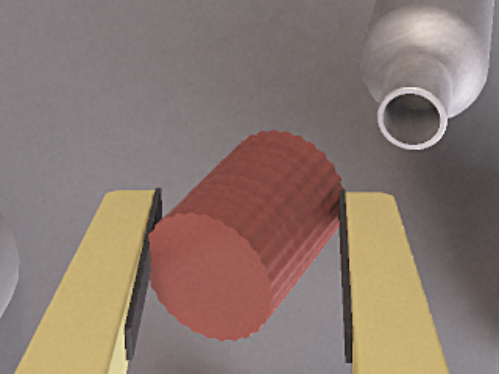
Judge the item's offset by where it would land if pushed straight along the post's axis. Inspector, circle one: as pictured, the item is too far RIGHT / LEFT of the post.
Left
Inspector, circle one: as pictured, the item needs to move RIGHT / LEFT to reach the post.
Right
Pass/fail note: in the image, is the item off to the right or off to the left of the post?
Off to the left
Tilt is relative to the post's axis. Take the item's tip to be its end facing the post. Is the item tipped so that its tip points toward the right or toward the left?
Its tip points toward the right.
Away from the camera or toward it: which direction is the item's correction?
Toward the camera.
